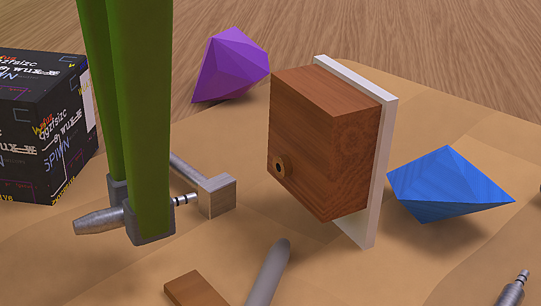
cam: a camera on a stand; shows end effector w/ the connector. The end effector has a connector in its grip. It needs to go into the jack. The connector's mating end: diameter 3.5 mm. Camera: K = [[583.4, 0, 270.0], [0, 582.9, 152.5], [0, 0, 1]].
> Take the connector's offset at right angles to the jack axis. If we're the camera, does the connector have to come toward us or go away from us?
toward us
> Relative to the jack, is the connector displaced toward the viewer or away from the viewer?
Away from the viewer
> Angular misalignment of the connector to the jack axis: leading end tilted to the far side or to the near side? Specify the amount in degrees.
Far side, 2°
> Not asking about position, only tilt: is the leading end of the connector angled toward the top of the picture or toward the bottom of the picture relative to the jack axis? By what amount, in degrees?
Down, 2°
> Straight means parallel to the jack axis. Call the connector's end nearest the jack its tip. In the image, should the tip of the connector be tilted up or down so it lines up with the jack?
up
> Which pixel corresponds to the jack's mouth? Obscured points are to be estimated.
(278, 167)
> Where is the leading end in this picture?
(196, 196)
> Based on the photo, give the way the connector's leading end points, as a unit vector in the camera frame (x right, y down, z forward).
[0.86, -0.20, 0.47]
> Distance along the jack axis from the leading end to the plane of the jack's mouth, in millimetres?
35.7 mm
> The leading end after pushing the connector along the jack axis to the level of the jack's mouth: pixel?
(277, 172)
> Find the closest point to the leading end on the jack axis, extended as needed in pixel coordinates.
(197, 191)
